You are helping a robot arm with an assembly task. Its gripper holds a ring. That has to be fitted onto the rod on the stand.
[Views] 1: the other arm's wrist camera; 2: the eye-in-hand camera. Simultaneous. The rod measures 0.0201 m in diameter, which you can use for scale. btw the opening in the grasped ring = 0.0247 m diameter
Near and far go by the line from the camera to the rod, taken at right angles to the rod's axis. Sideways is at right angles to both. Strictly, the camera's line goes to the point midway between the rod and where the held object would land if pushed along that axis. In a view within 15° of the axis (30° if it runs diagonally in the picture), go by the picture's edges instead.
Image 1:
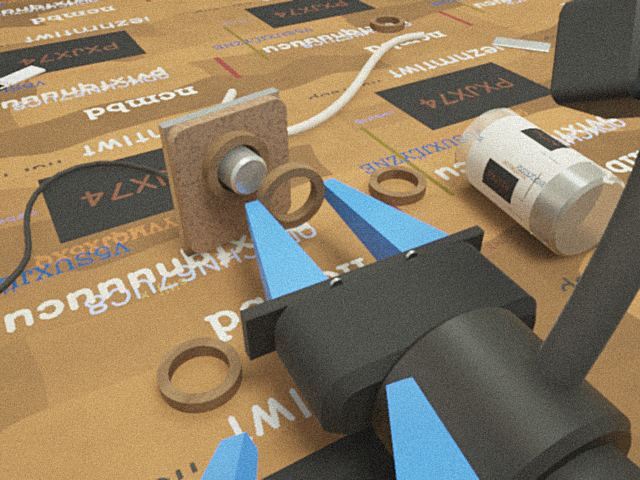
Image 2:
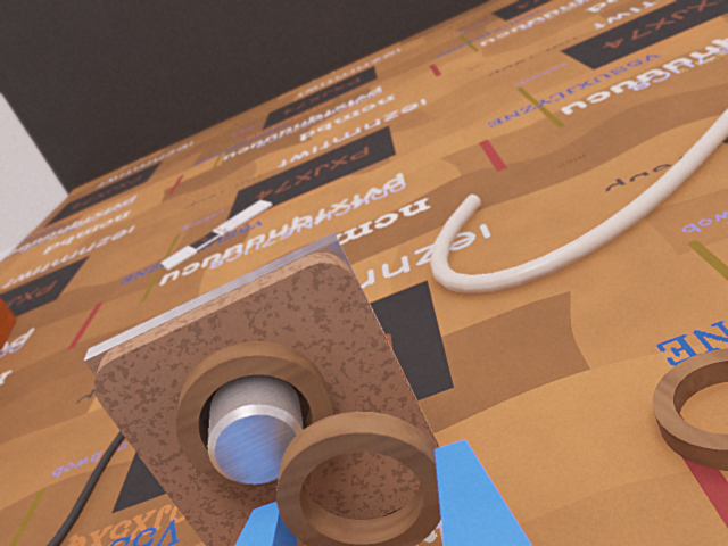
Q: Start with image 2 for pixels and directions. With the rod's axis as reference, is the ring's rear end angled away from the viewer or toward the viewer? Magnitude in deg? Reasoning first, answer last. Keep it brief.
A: If it were straight, the ring would be seen about 40° from end-on
It's seen about 43° from end-on
Its rear end leans 43 - 40 = 3° away from the viewer, so its leading end points toward the viewer
Answer: 3° away
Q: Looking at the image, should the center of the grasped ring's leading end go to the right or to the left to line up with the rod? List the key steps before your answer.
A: Leading end at (361,476), rod at (257,449)
Gap along the axis ≈ 5.2 mm
Pushed straight on, it lands at (357,460)
Its miss has a component of 98.1 px to the right
Scale that way ≈ 4.79 px/mm
Offset = 98.1 / 4.79 = 20.5 mm
Answer: Left
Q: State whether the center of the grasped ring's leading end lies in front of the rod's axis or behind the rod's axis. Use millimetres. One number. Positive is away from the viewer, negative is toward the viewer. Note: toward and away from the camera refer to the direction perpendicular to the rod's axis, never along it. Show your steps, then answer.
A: Image 2: leading end at (361,476), rod at (257,449)
Image 1: leading end at (288,192), rod at (250,176)
Let g be the gap along the axis, d the offset away from image 2's camera, and s the offset to the right in image 2
s ≈ 20.5 mm
In image 2 it looks 7.0 mm out along the axis: 0.59 g + 0.8 d - 0.09 s = 7.0
In image 1 it looks -4.9 mm across the axis (down is positive): 0.84 d - 0.53 s = -4.9
Solving: g = 5.4 mm, d = 7.1 mm
Answer: 7.1
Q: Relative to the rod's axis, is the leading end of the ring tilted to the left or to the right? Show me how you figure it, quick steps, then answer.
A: Leading end at (361,476)
10 mm back along its center line: (361,512)
If it were straight, that would be at (369,509)
The difference has a component of 8.6 px to the left
At about 5.14 px/mm, that's 8.6 / 5.14 = 1.7 mm
Its rear end leans asin(1.7 / 10) = 10° that way, so its leading end points to the right
Answer: Right
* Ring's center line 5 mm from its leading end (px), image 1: (292,197)
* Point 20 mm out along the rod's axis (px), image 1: (275,195)
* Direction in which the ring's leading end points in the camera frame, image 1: [-0.47, -0.54, 0.70]
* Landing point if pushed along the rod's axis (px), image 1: (282,188)
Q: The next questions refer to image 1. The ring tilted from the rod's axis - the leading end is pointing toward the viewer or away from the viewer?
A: Away
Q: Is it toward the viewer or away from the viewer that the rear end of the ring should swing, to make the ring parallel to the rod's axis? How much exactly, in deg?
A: 6° away
